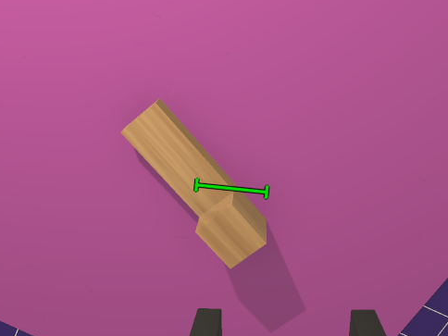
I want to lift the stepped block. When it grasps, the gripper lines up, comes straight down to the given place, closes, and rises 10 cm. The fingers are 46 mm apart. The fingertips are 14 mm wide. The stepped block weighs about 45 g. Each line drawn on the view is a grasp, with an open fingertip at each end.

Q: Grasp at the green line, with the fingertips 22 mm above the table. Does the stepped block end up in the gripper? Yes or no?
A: No
